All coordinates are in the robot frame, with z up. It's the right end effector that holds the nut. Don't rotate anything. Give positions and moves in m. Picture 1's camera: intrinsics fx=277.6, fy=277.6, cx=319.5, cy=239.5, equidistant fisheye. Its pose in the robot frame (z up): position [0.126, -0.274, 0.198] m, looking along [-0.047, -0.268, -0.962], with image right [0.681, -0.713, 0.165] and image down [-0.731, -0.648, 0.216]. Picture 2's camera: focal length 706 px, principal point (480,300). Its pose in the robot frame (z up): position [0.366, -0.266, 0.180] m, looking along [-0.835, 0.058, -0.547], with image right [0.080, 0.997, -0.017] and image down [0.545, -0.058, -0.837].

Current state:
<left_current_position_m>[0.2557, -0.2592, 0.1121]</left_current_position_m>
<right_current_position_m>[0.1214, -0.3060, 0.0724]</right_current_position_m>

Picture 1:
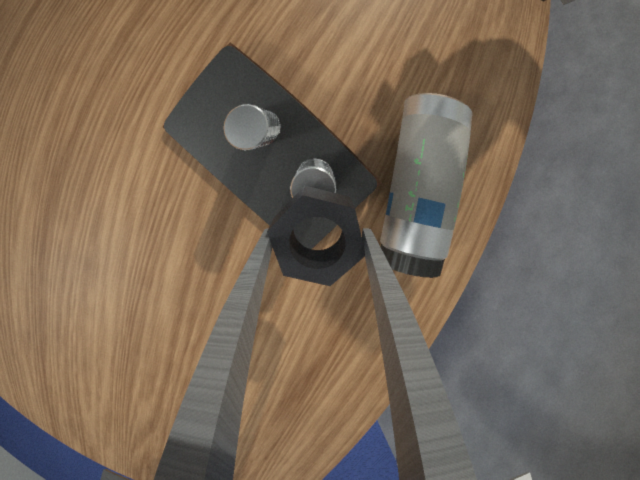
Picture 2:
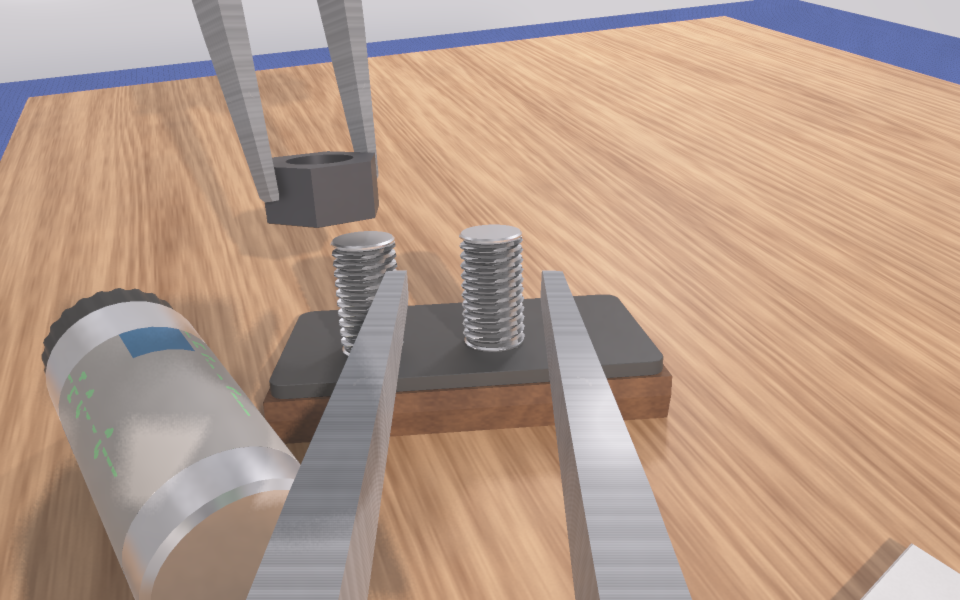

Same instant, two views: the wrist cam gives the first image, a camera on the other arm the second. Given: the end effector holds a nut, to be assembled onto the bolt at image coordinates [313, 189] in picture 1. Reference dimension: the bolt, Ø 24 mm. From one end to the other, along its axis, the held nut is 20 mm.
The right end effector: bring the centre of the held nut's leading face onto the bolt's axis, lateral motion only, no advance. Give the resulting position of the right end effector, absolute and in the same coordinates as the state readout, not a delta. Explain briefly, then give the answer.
Now at [0.1214, -0.3060, 0.0724]
Move by [0.0107, 0.0140, 0.0026]
x: 0.1214 + 0.0107 = 0.1321
y: -0.3060 + 0.0140 = -0.2920
z: 0.0724 + 0.0026 = 0.0750
Answer: [0.1321, -0.2920, 0.0750]

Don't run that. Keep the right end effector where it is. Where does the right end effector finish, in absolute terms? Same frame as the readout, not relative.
[0.1214, -0.3060, 0.0724]
